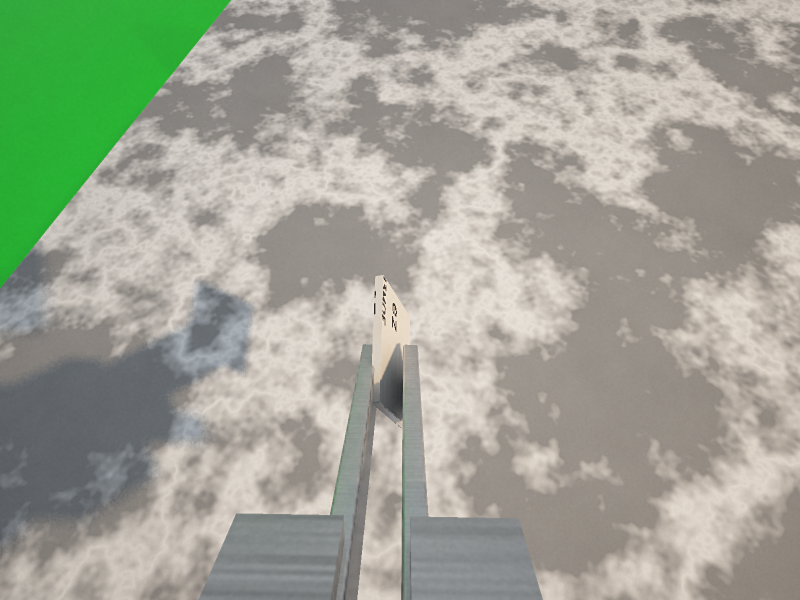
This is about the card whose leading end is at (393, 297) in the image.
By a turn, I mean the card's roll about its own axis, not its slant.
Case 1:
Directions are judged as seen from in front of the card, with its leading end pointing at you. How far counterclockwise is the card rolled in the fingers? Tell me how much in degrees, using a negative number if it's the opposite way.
-17

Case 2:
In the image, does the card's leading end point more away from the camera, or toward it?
away
